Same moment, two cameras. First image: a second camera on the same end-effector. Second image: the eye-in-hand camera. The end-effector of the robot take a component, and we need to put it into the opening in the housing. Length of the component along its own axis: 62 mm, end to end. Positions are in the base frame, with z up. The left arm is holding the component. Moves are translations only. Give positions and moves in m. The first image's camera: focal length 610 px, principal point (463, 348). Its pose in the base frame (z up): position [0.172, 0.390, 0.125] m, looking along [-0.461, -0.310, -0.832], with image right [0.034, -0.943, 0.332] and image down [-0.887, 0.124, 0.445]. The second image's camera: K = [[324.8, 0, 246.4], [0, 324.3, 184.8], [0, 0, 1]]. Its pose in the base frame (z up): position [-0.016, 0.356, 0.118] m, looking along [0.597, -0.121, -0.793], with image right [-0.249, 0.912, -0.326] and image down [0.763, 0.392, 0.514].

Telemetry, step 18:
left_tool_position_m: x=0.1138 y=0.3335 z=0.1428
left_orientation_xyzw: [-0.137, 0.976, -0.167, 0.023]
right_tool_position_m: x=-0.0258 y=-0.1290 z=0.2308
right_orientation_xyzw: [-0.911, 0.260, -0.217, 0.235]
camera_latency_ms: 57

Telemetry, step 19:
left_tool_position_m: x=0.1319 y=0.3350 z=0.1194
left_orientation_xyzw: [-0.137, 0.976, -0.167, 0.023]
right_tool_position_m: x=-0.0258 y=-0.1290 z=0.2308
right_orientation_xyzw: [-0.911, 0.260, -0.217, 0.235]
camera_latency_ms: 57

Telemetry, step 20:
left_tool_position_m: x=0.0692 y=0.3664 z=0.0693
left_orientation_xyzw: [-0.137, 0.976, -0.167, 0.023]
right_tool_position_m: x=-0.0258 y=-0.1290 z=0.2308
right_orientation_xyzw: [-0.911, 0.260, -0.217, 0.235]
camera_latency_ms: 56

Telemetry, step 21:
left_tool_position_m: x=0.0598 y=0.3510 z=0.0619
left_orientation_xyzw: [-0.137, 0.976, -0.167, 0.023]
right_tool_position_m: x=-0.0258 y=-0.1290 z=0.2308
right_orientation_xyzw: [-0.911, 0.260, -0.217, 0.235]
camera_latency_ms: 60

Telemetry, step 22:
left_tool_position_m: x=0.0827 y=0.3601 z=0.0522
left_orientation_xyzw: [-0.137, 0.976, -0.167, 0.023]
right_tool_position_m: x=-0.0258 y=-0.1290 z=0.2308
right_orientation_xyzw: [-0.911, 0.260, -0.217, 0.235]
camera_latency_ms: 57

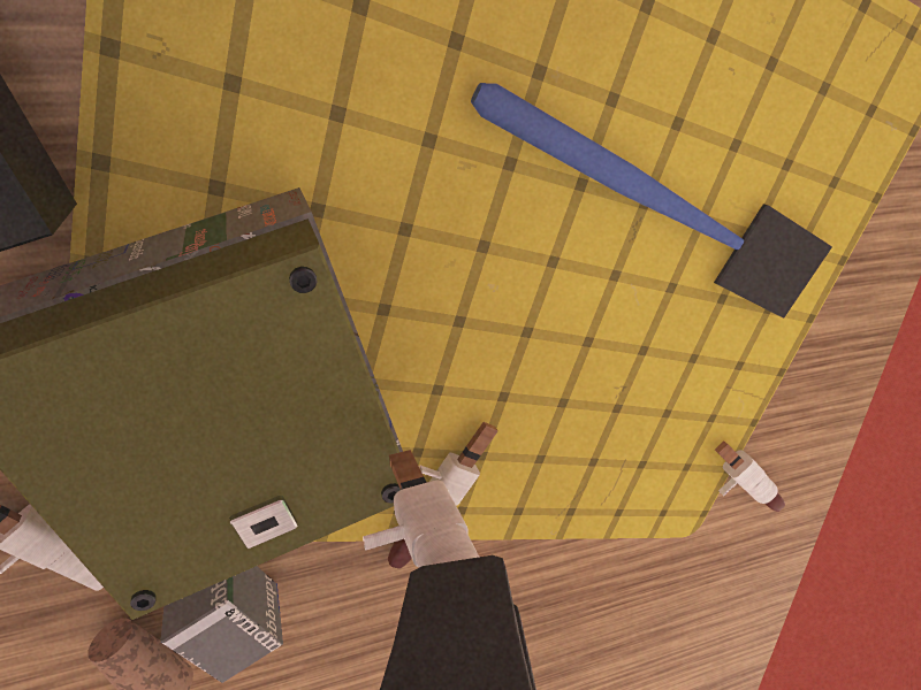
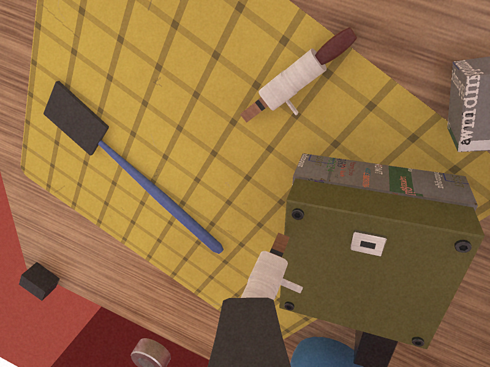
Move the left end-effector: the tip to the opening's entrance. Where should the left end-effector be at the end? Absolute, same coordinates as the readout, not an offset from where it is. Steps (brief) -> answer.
Now at x=0.0827 y=0.3601 z=0.0522
Move by x=-0.0137 y=0.0322 z=-0.0012
x: 0.0827 - 0.0137 = 0.0690
y: 0.3601 + 0.0322 = 0.3923
z: 0.0522 - 0.0012 = 0.0510
Answer: x=0.0690 y=0.3923 z=0.0510
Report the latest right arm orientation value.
[-0.911, 0.260, -0.217, 0.235]
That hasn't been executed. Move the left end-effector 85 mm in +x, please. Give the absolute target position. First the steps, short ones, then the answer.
Now at x=0.0827 y=0.3601 z=0.0522
Move by x=0.0850 y=0.0000 z=0.0000
x: 0.0827 + 0.0850 = 0.1677
y: 0.3601 + 0.0000 = 0.3601
z: 0.0522 + 0.0000 = 0.0522
Answer: x=0.1677 y=0.3601 z=0.0522
